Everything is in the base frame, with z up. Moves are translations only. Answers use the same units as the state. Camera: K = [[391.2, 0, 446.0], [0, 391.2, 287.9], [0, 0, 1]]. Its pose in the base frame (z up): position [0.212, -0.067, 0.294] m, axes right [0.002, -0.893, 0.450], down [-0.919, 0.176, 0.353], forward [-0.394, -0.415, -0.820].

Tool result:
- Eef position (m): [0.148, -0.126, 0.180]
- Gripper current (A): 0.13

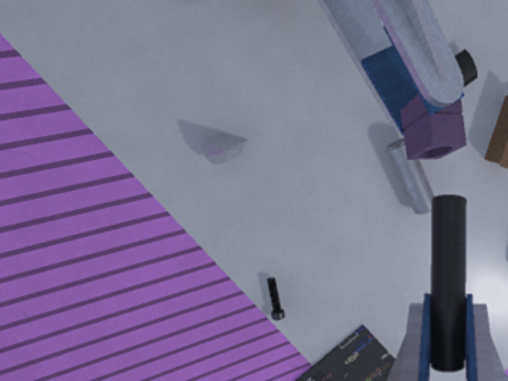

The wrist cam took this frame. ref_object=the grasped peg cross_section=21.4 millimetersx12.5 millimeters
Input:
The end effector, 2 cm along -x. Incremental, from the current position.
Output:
[-0.020, 0.000, 0.000]
